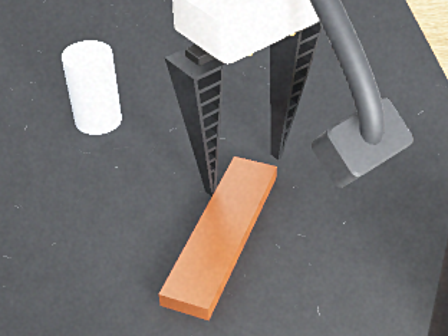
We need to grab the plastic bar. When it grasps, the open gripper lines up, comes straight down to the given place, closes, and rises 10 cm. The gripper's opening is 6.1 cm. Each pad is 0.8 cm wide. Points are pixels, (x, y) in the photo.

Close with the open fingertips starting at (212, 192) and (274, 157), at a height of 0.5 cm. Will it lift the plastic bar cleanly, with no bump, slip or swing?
No.
